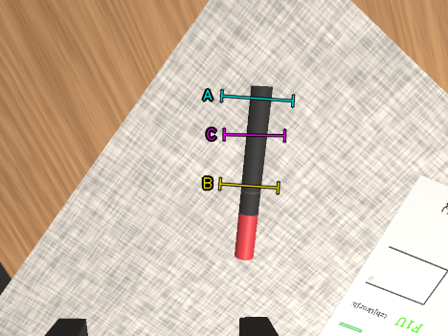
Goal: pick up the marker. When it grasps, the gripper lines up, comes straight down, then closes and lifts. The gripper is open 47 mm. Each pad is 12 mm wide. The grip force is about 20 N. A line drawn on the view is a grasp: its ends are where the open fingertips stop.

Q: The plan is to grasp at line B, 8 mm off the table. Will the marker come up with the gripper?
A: Yes.
